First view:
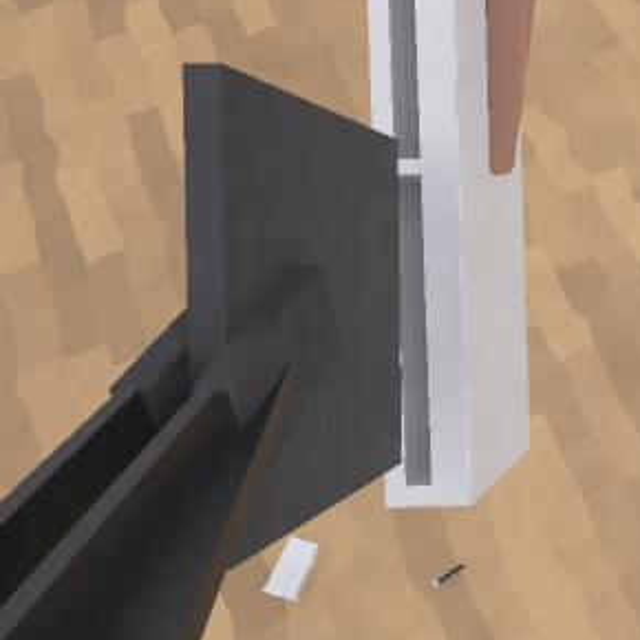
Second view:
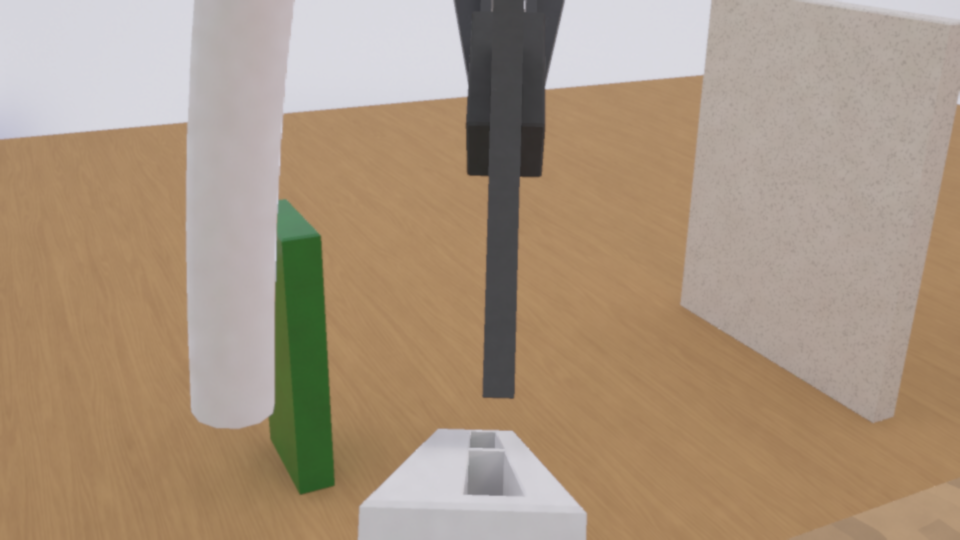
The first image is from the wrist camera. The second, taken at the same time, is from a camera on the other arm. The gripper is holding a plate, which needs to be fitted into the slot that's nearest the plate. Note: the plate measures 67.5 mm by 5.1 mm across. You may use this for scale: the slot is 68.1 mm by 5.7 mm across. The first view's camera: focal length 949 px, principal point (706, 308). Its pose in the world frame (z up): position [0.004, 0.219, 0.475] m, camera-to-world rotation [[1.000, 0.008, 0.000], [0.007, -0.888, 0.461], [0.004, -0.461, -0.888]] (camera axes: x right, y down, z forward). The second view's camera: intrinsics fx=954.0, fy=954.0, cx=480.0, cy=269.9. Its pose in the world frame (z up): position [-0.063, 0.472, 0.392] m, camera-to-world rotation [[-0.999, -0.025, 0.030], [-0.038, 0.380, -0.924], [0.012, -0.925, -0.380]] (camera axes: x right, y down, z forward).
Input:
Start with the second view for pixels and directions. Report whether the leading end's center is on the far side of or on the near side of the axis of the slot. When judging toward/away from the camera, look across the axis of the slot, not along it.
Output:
near side
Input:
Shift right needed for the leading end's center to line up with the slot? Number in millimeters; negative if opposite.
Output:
-2.5
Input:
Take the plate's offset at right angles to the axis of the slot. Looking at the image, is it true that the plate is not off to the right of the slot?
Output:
No
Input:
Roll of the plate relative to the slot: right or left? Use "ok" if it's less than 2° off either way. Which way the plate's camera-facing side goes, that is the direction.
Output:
ok
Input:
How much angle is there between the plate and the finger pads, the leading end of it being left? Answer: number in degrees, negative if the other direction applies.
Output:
0
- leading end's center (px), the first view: (388, 302)
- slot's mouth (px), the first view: (413, 331)
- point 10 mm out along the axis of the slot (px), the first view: (398, 334)
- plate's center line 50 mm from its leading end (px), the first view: (281, 312)
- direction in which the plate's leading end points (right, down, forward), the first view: [0.00, -0.04, 1.00]
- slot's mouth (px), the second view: (484, 438)
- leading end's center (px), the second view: (498, 397)
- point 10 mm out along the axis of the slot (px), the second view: (485, 387)
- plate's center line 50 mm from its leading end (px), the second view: (505, 145)
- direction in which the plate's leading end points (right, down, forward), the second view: [-0.03, 0.99, -0.13]
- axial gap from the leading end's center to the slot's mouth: 8.2 mm
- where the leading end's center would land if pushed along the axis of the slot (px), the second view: (497, 440)
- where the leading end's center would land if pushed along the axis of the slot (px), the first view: (400, 301)
